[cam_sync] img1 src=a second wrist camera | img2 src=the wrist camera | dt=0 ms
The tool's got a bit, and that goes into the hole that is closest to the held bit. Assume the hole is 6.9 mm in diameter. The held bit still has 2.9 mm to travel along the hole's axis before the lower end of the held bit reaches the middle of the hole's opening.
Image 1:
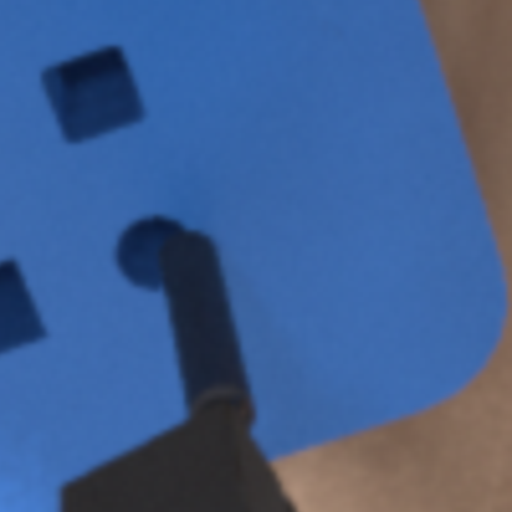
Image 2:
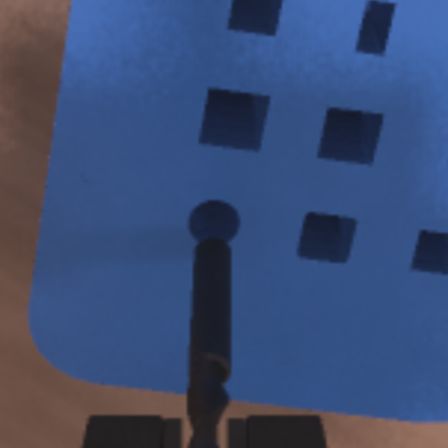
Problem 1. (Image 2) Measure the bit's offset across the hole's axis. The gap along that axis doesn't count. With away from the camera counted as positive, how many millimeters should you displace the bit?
-3 mm
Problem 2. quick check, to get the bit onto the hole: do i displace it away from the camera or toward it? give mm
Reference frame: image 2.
toward the camera, 3 mm
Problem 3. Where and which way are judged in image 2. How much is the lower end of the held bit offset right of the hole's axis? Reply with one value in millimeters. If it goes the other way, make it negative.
0
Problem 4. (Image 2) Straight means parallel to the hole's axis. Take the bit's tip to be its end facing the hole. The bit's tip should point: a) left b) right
a
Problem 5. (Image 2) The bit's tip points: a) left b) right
b
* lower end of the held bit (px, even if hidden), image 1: (187, 254)
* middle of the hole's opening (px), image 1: (156, 253)
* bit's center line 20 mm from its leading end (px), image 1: (212, 372)
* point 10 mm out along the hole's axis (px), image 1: (163, 303)
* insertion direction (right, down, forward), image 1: [-0.06, -0.54, 0.84]
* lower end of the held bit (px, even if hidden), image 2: (213, 252)
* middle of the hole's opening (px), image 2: (214, 223)
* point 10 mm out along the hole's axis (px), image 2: (217, 262)
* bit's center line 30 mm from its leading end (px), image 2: (208, 389)
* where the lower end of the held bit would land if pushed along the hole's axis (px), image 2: (212, 240)
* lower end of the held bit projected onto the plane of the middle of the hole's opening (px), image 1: (185, 240)
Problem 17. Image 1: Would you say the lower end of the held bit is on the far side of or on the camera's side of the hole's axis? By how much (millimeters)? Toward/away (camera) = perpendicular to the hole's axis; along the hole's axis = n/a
camera's side, 1 mm
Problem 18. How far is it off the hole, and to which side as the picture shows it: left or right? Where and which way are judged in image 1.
3 mm to the right
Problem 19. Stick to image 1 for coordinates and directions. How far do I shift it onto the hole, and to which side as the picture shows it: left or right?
3 mm to the left
